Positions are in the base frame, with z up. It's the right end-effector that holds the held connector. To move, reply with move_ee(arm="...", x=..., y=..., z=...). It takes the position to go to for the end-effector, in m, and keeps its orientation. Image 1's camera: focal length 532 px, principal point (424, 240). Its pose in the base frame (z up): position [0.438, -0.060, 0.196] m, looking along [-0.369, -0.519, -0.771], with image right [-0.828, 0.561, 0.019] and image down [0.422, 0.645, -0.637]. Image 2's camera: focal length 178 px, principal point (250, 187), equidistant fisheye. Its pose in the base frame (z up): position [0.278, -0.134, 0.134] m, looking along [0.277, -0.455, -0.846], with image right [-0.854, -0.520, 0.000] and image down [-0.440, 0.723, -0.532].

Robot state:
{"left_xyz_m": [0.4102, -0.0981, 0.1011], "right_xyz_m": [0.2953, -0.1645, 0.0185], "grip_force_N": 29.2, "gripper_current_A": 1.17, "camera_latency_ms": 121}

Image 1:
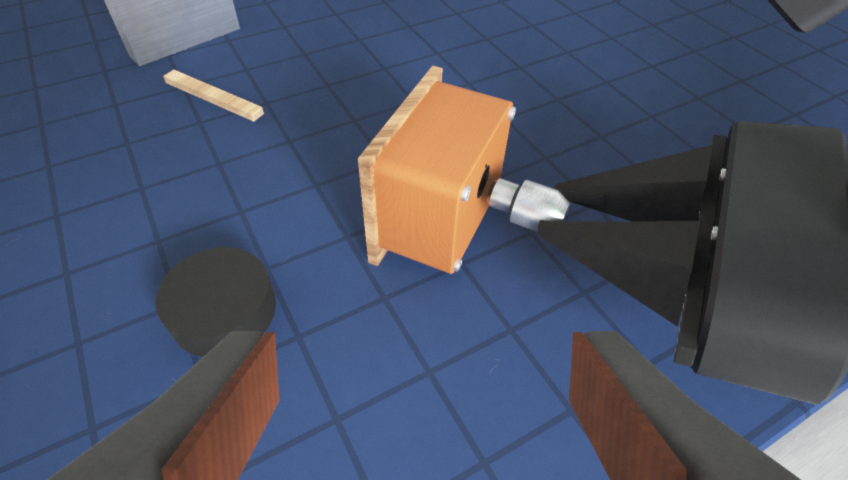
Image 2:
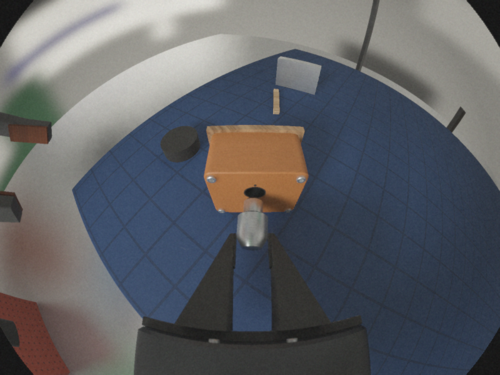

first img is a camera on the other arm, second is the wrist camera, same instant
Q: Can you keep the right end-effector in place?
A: move_ee(arm="right", x=0.2953, y=-0.1645, z=0.0185)
